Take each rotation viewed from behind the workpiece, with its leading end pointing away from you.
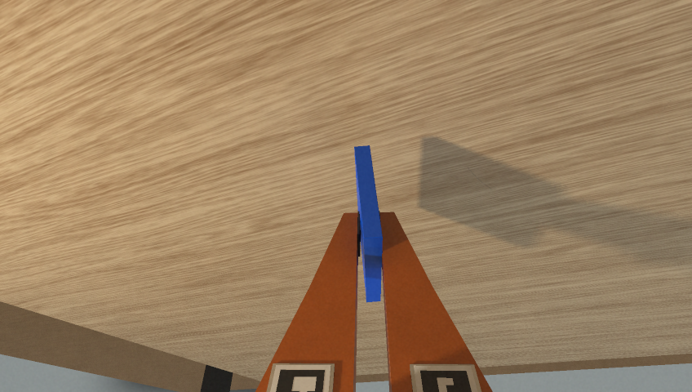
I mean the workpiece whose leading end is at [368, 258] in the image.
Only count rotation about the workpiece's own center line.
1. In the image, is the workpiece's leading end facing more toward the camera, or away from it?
away
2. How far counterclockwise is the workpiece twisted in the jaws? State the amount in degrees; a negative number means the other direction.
5
